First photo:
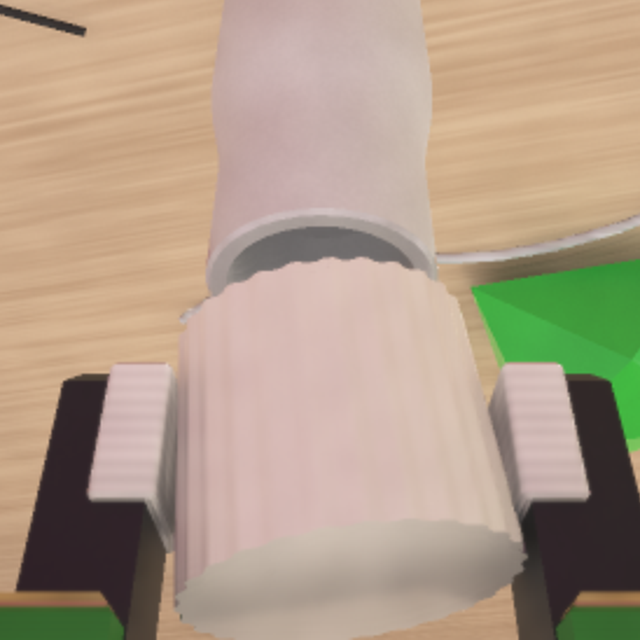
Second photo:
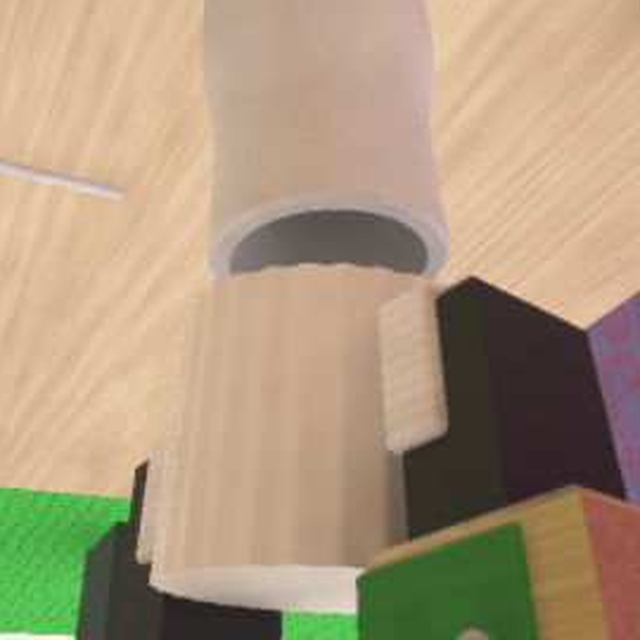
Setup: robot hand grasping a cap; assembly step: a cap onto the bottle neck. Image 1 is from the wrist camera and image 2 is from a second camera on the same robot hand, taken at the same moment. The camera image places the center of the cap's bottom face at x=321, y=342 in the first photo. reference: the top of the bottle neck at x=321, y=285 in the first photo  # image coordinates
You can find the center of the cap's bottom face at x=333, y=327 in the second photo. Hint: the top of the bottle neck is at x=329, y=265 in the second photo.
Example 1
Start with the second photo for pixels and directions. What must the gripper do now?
Tilt the cap's back end 5° right and 5° closer to the camera, pivoting on its leading end. Then slide it straight on.
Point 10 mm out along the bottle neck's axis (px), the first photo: x=321, y=350
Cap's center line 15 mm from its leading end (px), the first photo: x=336, y=455
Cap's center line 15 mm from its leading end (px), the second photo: x=330, y=451
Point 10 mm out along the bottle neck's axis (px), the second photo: x=333, y=334
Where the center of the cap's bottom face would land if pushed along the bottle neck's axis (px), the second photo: x=330, y=265
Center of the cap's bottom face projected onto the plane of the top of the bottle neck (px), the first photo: x=321, y=285
